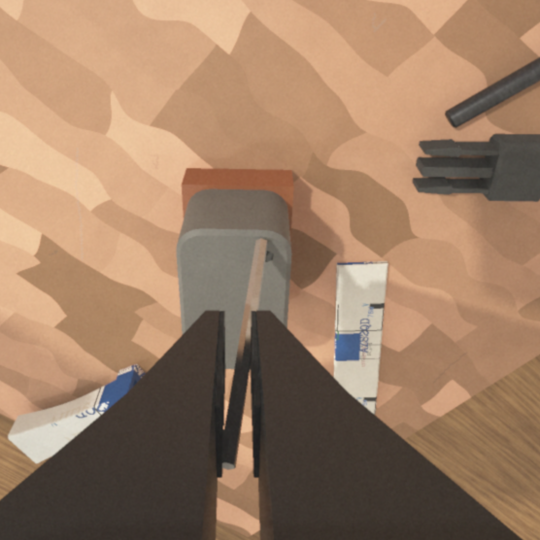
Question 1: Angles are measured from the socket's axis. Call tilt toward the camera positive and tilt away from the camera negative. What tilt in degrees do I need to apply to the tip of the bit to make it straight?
-10°
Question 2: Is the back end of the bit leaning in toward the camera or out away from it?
away
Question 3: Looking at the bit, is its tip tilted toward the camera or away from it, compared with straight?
toward
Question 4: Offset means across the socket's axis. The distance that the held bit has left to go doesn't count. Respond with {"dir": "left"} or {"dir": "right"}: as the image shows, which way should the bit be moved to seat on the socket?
{"dir": "right"}
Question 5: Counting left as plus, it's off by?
1.3 mm
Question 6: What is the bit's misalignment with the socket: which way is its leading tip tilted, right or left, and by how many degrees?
Right, 6 degrees
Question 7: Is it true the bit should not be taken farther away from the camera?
No
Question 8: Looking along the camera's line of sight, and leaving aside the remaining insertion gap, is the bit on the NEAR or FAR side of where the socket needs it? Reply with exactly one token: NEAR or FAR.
NEAR
